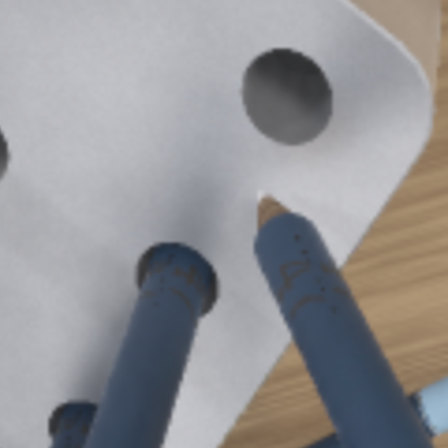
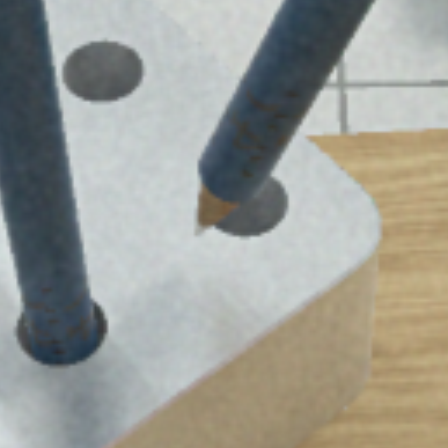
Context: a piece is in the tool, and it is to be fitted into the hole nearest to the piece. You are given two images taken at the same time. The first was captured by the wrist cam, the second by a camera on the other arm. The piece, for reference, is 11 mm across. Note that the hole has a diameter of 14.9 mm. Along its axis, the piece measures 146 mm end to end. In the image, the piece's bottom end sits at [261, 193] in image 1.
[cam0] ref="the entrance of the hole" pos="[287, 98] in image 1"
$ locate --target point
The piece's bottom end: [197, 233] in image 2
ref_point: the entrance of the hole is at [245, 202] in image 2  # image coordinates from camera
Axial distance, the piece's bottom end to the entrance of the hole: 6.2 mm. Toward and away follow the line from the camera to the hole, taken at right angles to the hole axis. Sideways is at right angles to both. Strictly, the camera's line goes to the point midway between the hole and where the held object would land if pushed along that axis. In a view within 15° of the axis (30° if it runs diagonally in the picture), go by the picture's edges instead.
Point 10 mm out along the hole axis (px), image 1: [281, 122]
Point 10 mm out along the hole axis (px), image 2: [244, 166]
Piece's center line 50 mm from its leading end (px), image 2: [294, 61]
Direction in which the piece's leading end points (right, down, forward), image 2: [-0.35, 0.43, 0.83]
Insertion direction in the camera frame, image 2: [-0.03, 0.54, 0.84]
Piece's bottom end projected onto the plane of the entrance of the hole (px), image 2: [198, 255]
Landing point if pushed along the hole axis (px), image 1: [265, 177]
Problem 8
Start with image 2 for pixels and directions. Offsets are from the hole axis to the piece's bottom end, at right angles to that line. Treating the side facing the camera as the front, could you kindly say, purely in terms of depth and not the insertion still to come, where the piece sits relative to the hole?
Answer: In front of it
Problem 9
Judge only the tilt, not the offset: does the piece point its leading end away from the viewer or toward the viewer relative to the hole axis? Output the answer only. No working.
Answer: Away
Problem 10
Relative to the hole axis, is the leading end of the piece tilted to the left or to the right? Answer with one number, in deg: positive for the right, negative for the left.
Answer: -18
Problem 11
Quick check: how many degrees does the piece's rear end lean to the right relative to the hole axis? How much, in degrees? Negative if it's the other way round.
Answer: 18
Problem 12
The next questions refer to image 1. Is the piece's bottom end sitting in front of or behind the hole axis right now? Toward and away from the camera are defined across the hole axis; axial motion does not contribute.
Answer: Behind
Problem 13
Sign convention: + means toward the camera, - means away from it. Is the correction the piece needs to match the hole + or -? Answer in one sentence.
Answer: The correction is +.
